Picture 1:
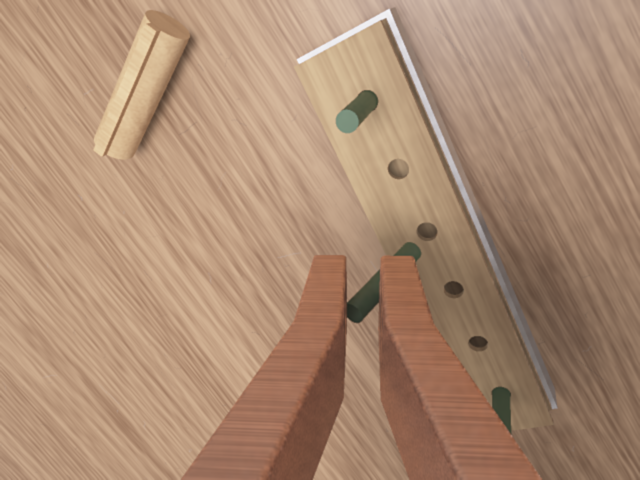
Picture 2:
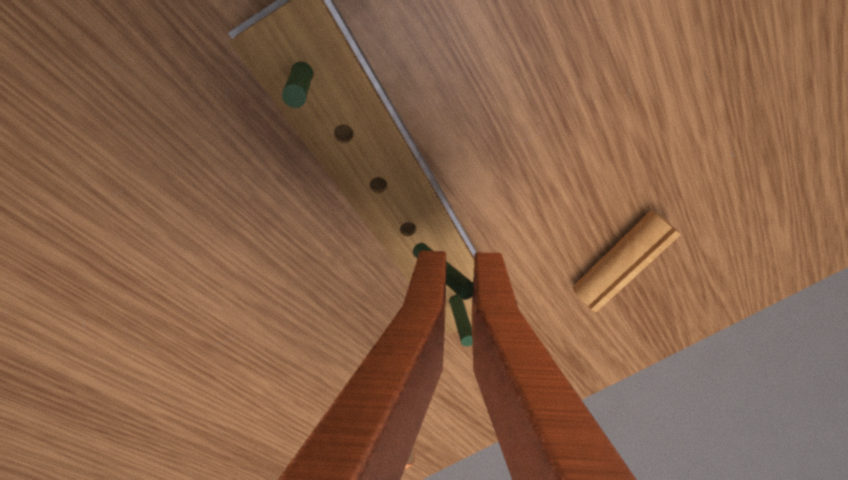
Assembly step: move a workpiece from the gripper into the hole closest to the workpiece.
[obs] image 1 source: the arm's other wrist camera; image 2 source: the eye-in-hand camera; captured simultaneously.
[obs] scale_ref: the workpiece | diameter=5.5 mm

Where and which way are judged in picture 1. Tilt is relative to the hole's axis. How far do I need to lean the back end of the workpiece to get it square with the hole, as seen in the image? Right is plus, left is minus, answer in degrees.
18°
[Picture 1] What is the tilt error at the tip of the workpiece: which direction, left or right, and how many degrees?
Right, 18°
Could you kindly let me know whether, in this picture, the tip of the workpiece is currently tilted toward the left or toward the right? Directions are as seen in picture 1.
The tip is tilted toward the right.
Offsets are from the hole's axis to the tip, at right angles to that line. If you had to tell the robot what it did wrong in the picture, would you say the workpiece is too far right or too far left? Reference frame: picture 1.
I'd say it's too far left.
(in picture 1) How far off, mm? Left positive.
2 mm
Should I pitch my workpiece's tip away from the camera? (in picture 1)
Yes.
